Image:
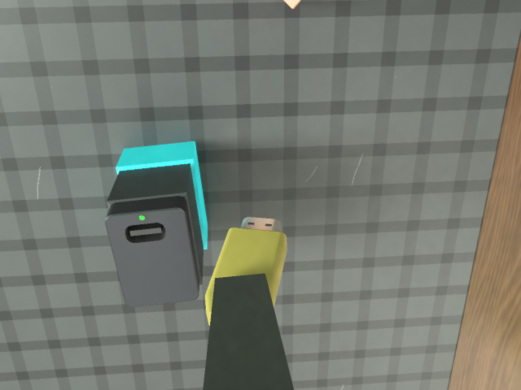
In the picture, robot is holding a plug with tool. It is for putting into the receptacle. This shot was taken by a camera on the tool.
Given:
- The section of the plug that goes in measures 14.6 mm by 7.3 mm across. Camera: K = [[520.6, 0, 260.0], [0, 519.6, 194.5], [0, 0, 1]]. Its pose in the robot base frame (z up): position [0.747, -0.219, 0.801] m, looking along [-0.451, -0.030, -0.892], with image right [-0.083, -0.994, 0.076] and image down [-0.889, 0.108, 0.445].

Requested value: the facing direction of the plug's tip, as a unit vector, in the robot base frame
[0.21, -0.29, -0.93]
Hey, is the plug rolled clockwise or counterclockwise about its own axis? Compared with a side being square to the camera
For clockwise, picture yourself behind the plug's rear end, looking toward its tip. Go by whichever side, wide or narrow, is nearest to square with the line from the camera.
Counterclockwise
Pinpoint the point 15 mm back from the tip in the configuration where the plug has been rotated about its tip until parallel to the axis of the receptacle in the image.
(265, 246)
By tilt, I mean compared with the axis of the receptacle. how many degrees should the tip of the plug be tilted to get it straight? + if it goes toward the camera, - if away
-15.5°
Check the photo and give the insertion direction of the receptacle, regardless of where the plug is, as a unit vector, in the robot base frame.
[0.00, 0.00, -1.00]
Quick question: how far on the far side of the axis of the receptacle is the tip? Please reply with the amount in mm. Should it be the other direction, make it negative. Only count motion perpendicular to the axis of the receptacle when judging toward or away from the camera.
-7.6
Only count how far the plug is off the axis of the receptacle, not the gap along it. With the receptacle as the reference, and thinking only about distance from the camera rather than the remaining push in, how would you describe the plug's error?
Closer to the camera than the target
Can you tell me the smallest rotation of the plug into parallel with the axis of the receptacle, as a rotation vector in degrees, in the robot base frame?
[17, 12, 0]
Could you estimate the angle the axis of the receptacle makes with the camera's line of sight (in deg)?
31.4
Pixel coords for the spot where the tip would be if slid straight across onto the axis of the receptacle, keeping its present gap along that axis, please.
(144, 238)
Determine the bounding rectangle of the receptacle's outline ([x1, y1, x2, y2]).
[124, 222, 165, 243]
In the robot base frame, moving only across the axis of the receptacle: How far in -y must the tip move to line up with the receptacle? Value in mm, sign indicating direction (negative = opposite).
-43.6
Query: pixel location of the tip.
(262, 224)
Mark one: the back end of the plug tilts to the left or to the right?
left
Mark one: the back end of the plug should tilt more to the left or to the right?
right
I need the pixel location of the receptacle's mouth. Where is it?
(145, 233)
